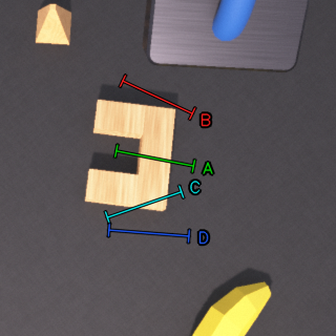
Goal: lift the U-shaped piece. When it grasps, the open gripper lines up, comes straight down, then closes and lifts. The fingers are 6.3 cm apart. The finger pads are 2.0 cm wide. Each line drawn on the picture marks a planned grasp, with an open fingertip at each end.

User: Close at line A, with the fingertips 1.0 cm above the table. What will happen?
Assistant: It's held firmly, and lifts cleanly.
